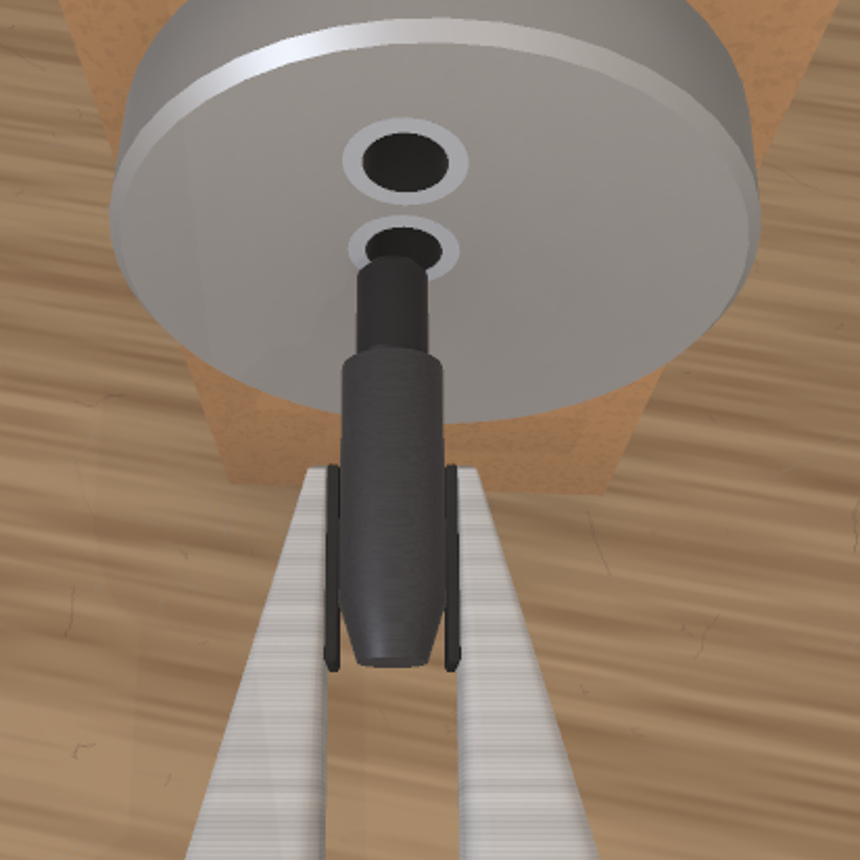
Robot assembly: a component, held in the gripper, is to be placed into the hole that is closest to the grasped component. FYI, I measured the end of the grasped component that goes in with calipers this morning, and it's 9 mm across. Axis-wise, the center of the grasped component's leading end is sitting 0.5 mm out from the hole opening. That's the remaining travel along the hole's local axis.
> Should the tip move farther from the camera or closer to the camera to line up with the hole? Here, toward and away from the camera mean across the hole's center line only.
closer
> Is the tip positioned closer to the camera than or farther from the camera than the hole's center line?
farther
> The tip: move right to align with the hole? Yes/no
yes
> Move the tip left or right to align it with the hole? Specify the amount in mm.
1 mm right
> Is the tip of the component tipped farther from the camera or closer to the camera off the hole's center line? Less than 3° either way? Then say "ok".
closer
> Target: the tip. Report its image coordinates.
(392,268)
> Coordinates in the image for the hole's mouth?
(403,251)
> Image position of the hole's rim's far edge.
(402,273)
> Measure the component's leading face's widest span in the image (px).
49
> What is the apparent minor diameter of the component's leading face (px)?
26
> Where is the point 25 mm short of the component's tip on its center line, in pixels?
(392,454)
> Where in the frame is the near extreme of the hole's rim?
(404,226)
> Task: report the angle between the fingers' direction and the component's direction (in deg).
0
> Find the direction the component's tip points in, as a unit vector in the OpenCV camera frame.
[0.00, -0.96, 0.28]
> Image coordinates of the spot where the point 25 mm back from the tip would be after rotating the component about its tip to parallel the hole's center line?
(385,446)
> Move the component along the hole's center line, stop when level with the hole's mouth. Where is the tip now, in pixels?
(392,265)
